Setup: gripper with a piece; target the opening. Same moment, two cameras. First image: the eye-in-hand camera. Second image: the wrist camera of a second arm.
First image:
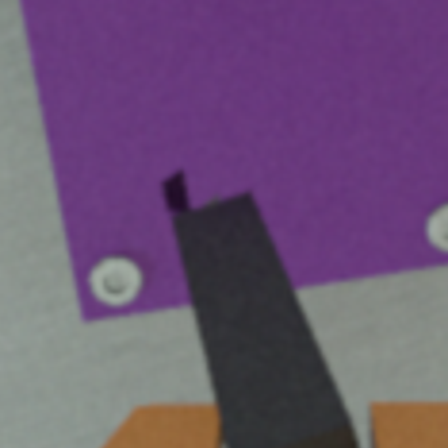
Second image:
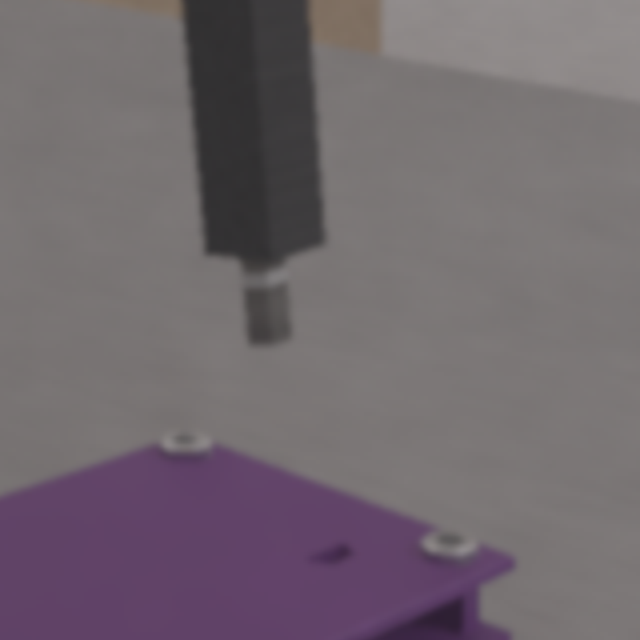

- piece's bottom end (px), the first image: (215, 219)
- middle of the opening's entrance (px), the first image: (175, 195)
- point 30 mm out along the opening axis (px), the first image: (168, 272)
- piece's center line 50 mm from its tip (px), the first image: (272, 388)
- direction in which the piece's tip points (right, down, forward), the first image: [-0.14, -0.24, 0.96]
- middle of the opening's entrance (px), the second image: (333, 555)
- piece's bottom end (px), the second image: (273, 341)
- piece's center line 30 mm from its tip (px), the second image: (250, 55)
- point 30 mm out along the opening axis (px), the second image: (335, 300)
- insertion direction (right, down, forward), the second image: [-0.07, 0.88, 0.47]
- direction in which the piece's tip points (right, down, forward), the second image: [0.01, 0.91, 0.42]
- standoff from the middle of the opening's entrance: 25 mm
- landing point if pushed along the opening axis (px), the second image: (274, 549)
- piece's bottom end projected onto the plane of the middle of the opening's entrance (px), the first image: (216, 161)

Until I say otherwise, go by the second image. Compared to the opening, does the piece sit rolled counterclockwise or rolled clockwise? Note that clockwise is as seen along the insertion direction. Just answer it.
counterclockwise

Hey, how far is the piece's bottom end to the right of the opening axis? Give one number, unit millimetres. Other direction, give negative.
-7

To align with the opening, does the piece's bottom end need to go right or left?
right

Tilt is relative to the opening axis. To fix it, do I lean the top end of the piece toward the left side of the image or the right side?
Right side

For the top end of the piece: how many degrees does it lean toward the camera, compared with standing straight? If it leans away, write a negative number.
-4°

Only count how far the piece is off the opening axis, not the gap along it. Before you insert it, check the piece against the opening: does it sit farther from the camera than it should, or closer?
Farther

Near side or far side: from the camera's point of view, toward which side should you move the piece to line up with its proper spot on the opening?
Near side

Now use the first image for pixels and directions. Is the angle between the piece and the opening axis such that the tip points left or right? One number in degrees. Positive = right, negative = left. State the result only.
-6
